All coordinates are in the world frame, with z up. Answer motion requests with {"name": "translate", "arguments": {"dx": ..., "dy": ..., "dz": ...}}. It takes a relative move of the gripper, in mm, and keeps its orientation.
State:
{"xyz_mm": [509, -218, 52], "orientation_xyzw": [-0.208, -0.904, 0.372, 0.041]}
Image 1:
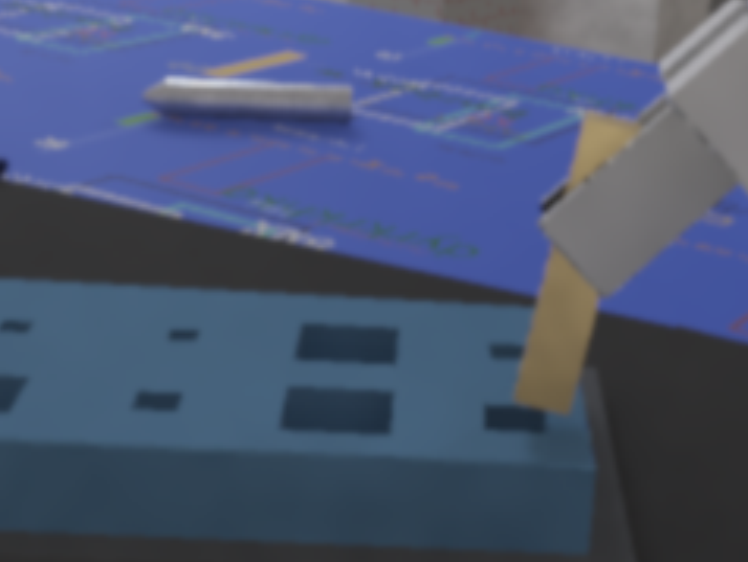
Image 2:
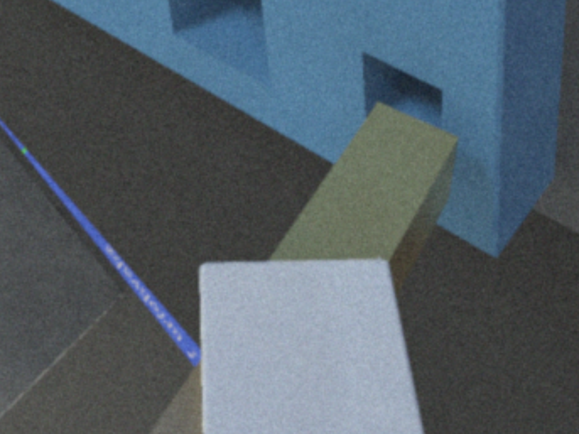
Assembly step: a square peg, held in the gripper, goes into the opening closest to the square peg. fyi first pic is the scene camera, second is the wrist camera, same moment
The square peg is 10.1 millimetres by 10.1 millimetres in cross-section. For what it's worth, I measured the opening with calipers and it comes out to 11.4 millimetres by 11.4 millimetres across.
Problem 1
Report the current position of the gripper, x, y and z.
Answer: [509, -218, 52]
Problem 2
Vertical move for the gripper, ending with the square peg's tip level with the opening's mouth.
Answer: {"name": "translate", "arguments": {"dx": 0, "dy": 0, "dz": -4}}
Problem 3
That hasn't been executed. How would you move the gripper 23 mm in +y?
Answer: {"name": "translate", "arguments": {"dx": 0, "dy": 23, "dz": 0}}
